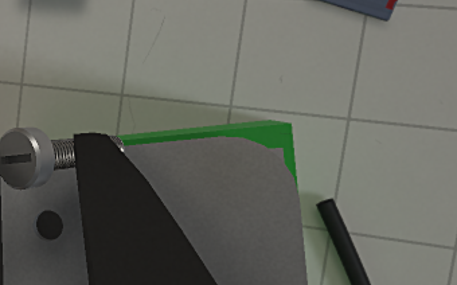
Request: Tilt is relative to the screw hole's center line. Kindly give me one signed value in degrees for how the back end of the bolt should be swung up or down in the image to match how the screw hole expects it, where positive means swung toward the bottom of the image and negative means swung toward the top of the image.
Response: -5°
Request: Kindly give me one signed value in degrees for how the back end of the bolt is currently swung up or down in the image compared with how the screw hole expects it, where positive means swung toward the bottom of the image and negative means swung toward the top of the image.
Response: +5°
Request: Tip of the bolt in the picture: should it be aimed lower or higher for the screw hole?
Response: lower
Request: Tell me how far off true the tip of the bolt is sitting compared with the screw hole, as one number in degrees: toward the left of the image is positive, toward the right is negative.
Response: -27°
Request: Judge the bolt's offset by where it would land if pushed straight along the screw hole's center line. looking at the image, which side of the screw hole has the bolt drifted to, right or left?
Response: right
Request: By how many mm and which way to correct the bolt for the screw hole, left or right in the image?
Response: 15.5 mm left
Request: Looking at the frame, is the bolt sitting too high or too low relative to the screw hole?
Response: Too high
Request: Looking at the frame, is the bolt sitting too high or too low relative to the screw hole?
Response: Too high
